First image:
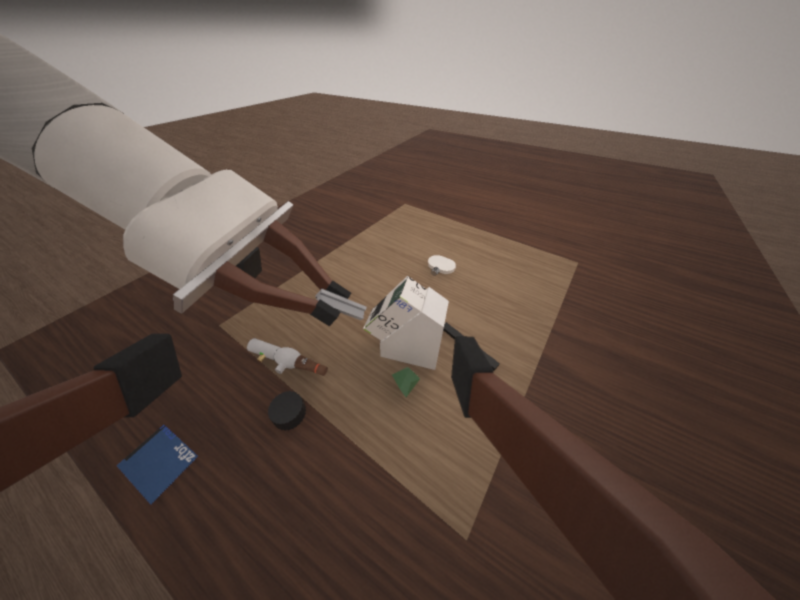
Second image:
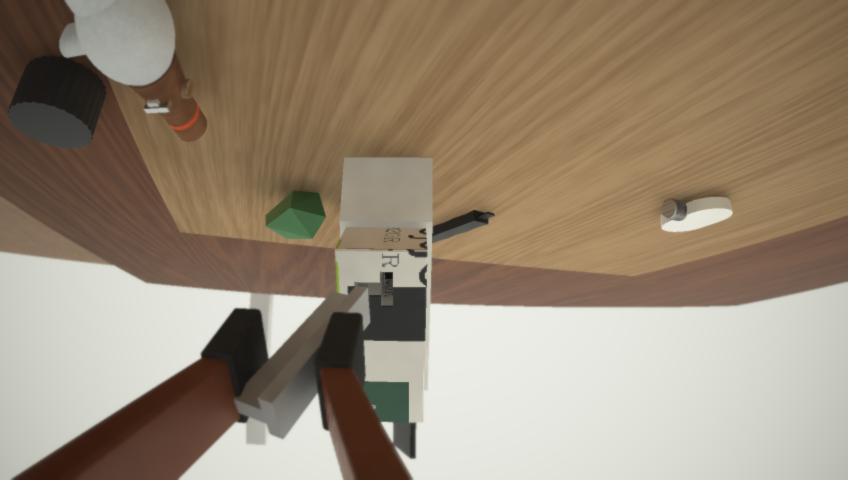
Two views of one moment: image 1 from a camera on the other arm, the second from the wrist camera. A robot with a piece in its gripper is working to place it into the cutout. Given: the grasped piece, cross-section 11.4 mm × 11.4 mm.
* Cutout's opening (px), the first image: (372, 314)
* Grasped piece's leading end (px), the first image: (362, 314)
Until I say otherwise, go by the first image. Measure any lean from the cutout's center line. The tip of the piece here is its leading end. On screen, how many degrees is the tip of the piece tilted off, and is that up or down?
10.5°, up
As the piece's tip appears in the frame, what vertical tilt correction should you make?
Tip tilted down
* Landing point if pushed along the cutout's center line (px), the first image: (370, 319)
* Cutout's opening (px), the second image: (373, 289)
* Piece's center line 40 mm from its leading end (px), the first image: (324, 299)
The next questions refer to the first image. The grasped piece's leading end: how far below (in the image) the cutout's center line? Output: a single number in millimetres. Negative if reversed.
+4.8
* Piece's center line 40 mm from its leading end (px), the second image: (271, 394)
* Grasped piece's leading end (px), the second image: (350, 301)
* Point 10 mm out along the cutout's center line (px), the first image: (364, 309)
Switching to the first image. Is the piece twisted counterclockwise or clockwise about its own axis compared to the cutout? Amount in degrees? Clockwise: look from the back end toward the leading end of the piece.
0.0°
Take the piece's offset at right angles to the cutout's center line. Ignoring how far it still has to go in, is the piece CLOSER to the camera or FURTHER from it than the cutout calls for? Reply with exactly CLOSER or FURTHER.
CLOSER
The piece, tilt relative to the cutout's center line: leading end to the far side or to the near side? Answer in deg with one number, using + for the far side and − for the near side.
+17.4
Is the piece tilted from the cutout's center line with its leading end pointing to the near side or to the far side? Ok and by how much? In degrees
Far side, 17.4°
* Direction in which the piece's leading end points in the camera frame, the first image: [0.77, 0.37, 0.52]
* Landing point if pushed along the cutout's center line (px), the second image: (354, 287)
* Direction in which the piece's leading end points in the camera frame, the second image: [0.31, -0.41, 0.86]
